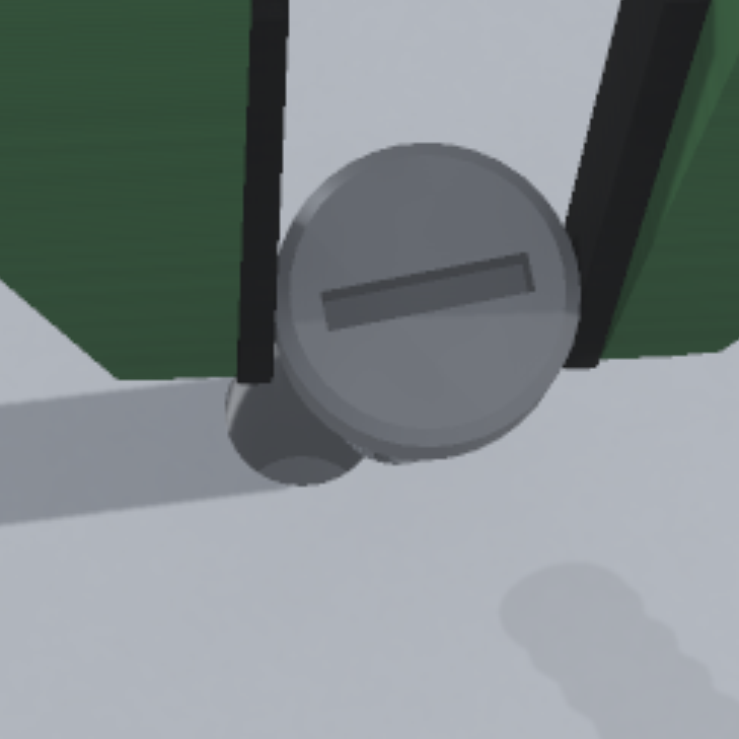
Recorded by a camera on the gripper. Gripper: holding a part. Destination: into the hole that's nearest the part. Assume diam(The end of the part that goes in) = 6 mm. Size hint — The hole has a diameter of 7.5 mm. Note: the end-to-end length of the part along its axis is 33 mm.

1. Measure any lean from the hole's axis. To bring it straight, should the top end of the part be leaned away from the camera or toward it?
Lean it 11 degrees away from the camera.
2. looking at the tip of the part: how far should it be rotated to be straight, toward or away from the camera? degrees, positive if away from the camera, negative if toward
-11°
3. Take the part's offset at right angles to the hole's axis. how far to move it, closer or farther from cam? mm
farther, 1 mm
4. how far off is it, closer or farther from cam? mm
closer, 1 mm
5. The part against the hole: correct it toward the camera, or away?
away
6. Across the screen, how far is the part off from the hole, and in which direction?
4 mm to the right
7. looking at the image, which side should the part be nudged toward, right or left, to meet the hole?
left
